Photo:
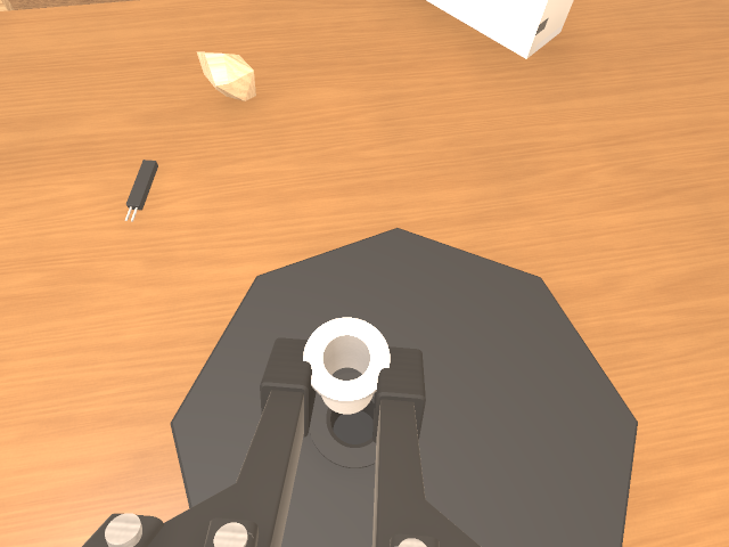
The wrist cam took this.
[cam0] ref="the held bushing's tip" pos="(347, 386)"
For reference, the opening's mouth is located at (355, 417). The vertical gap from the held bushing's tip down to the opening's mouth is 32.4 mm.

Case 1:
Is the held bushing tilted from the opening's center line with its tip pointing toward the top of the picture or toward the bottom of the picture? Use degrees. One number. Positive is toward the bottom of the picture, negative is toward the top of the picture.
0
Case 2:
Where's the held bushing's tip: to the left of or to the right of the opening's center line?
Left
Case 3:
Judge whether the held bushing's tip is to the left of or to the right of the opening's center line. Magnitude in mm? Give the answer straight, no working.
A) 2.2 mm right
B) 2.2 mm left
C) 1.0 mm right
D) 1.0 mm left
B
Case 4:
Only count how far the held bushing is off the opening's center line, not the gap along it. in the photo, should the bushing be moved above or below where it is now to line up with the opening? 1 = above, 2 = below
2
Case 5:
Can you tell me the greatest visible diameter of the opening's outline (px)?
50 px
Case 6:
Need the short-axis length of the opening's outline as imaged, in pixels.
49 px
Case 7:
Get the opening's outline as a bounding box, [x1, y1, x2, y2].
[330, 393, 379, 443]
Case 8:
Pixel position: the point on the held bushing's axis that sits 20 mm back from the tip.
(346, 361)
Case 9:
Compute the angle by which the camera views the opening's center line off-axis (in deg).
12 degrees
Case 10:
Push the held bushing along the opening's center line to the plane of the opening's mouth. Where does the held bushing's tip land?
(348, 415)
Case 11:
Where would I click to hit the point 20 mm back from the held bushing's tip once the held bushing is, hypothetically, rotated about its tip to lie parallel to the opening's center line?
(346, 361)
